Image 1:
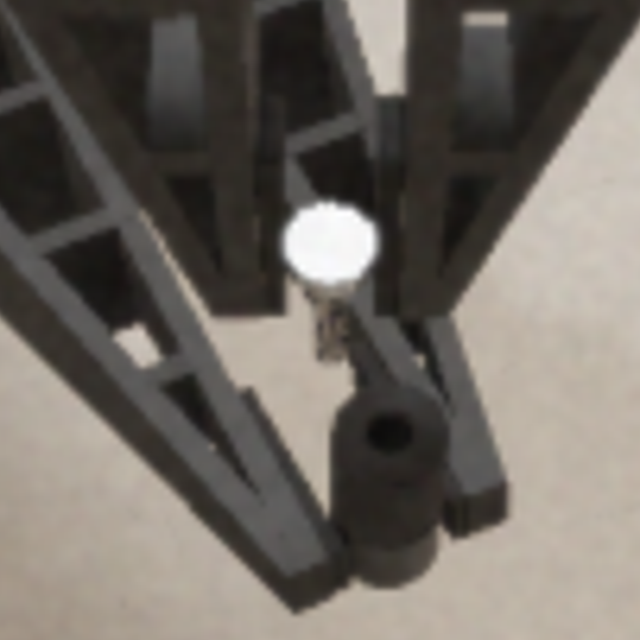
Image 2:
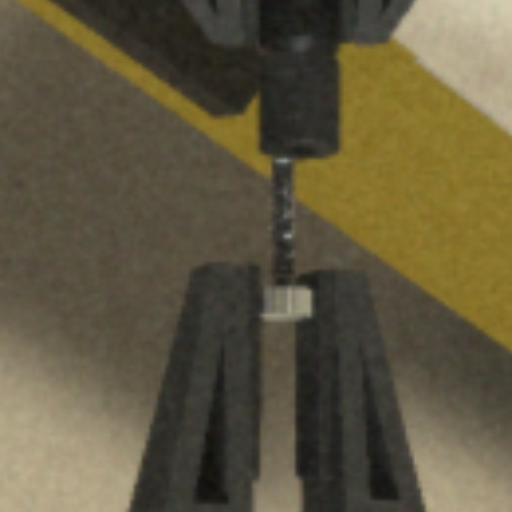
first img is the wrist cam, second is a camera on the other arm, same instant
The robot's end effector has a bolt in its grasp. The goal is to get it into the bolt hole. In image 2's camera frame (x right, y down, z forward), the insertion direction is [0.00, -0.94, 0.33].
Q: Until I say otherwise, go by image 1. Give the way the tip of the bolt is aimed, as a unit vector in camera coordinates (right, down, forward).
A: [0.01, 0.55, 0.83]
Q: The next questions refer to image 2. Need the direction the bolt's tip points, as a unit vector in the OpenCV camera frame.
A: [0.00, -0.94, 0.33]
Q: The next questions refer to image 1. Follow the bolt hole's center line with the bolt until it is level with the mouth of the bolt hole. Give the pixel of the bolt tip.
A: (330, 367)
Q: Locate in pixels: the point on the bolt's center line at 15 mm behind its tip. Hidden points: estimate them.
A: (330, 262)
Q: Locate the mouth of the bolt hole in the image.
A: (390, 432)
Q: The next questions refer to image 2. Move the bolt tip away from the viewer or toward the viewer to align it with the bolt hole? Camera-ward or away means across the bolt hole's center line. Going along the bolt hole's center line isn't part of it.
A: away
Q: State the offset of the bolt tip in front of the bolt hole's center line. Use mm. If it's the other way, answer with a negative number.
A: +8.0
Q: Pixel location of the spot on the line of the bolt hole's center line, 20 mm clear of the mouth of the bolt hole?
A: (299, 316)
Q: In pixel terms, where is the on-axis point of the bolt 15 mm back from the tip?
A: (282, 289)
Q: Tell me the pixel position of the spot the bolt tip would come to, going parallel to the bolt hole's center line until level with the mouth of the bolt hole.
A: (282, 137)
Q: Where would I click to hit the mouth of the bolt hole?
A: (299, 151)
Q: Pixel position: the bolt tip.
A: (282, 160)
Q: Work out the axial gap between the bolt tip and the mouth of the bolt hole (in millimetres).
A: 2.8 mm
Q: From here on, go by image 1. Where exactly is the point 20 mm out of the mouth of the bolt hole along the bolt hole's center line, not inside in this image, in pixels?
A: (396, 316)
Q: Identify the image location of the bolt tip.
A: (330, 351)
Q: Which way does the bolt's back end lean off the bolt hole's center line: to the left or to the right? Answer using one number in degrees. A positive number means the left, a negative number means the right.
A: 0
